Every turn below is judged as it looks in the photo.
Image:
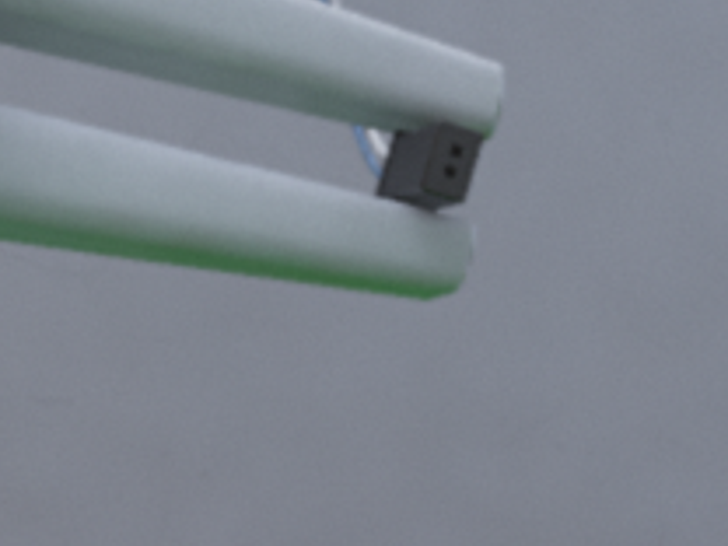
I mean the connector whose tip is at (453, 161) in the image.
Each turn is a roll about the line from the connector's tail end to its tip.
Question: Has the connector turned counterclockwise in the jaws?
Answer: No

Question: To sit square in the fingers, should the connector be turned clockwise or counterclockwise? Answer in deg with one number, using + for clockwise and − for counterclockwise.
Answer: -5
